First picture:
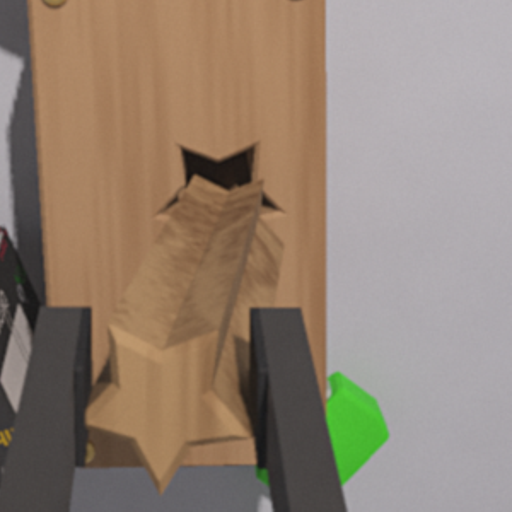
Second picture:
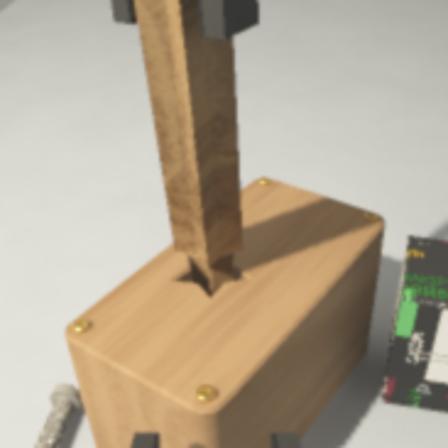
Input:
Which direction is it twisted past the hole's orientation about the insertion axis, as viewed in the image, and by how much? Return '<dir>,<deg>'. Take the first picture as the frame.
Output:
clockwise,1.8

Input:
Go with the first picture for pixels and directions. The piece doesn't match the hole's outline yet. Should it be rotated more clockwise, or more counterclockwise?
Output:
It should be rotated more counterclockwise.

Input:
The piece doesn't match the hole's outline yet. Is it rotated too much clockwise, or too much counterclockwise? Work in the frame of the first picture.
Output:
It's rotated too much clockwise.

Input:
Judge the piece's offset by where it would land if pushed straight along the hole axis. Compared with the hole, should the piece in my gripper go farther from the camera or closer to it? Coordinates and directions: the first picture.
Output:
It should go closer to the camera.

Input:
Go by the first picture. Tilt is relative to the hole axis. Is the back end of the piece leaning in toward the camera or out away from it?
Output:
toward

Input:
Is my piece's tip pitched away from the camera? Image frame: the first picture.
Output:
Yes.

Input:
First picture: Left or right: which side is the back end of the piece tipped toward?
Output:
Left

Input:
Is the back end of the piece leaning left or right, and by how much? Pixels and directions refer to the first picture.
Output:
Left, 6.4°

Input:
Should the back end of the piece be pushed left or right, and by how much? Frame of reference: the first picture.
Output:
Right, 6.4°

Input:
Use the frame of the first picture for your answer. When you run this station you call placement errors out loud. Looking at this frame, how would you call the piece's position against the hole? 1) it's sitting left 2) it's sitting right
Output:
2
